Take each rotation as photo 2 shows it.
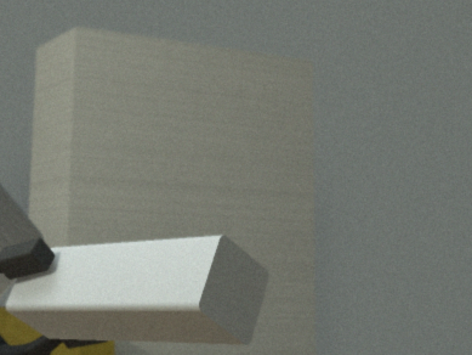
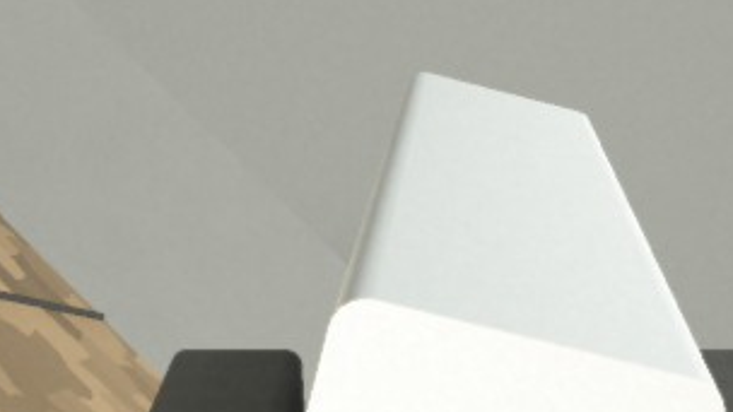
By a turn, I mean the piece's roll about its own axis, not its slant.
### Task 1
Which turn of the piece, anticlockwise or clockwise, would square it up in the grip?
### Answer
anticlockwise

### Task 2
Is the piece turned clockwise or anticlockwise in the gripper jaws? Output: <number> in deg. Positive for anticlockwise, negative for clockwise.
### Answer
-14.8
